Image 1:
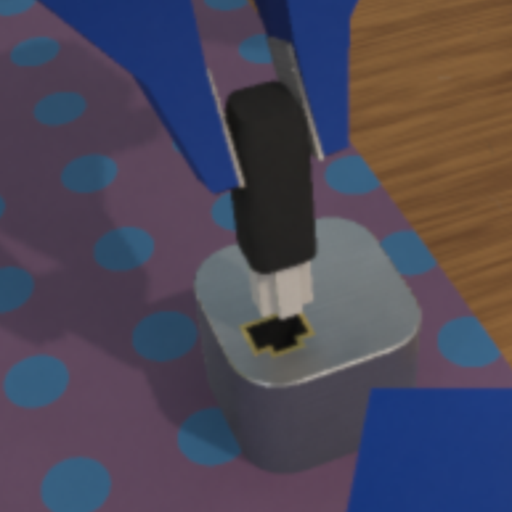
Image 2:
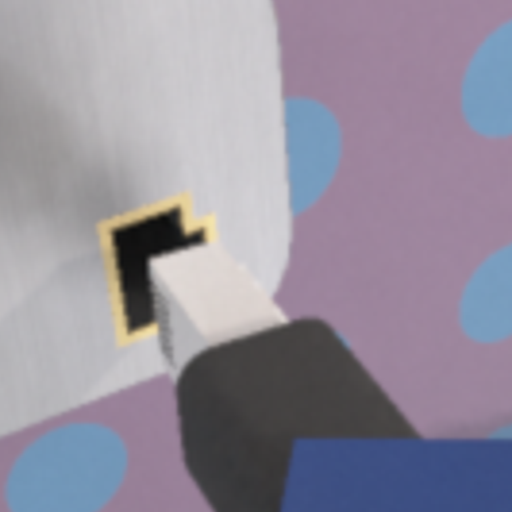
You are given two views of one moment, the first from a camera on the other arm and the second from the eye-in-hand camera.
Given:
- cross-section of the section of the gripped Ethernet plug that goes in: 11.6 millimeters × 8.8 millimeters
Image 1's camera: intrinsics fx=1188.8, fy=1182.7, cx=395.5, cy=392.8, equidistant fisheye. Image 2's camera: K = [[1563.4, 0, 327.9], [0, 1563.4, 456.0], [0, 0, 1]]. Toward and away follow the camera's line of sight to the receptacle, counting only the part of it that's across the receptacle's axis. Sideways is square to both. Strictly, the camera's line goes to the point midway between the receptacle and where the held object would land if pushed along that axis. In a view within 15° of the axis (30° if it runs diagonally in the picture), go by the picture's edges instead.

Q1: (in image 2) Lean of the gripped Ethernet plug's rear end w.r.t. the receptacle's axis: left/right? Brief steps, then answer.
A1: Leading end at (188, 301)
20 mm back along its center line: (281, 430)
If it were straight, that would be at (298, 423)
The difference has a component of 16.9 px left
At about 12.13 px/mm, that's 16.9 / 12.13 = 1.4 mm
Its rear end leans asin(1.4 / 20) = 4° that way, so its leading end points right
Final answer: Left
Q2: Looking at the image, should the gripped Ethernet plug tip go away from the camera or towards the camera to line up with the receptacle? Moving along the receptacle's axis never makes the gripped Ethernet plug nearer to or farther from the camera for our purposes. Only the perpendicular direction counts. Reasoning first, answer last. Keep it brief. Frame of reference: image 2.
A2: Image 2: leading end at (188, 301), receptacle at (153, 270)
Image 1: leading end at (282, 300), receptacle at (277, 330)
Let g be the gap along the axis, d the offset away from image 2's camera, and s the offset to the right in image 2
s ≈ 0.5 mm
In image 2 it looks 4.2 mm out along the axis: 0.65 g + 0.76 d = 4.2
In image 1 it looks 6.4 mm out along the axis: 0.65 g - 0.55 d - 0.53 s = 6.4
Solving: g = 8.7 mm, d = -1.9 mm
Final answer: Away
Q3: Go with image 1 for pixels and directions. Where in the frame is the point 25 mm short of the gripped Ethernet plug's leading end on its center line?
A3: (273, 211)
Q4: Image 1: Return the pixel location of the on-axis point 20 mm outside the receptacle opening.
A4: (272, 268)
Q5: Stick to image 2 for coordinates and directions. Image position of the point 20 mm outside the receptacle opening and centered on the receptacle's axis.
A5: (254, 383)
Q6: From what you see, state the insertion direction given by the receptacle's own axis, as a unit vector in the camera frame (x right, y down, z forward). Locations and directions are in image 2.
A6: [-0.51, -0.57, 0.65]
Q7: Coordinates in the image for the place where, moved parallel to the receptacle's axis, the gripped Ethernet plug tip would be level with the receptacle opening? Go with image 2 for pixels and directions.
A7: (147, 255)
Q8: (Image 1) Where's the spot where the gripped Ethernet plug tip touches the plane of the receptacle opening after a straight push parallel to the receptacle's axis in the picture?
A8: (284, 326)
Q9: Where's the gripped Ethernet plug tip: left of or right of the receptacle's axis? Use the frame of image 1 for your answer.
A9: Right
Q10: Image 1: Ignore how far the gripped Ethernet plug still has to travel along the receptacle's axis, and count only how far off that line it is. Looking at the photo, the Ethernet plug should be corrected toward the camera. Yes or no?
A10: Yes
